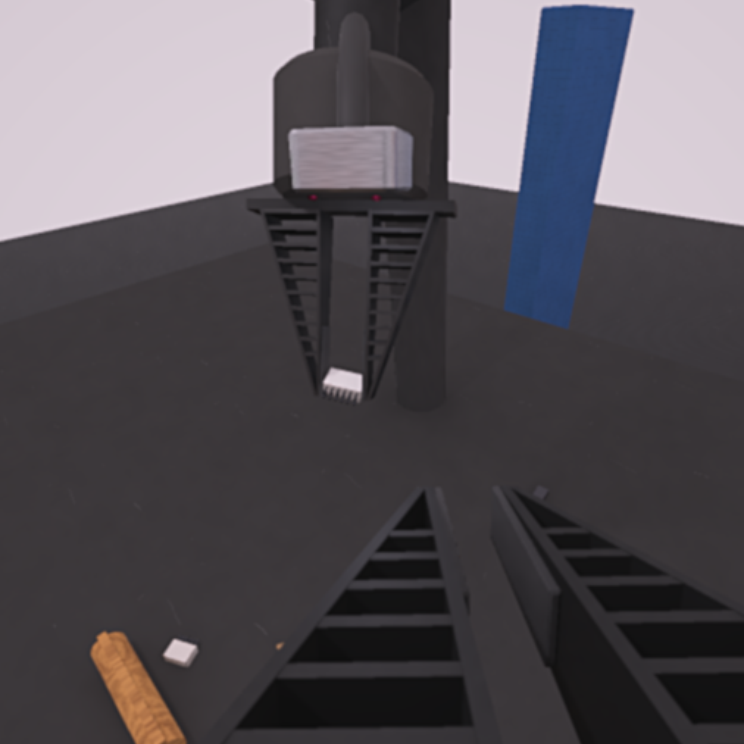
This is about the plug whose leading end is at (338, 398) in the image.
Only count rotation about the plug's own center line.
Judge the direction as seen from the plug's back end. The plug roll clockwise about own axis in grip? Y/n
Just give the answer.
No
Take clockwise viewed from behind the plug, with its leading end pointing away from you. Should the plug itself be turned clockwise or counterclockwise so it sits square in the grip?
Clockwise
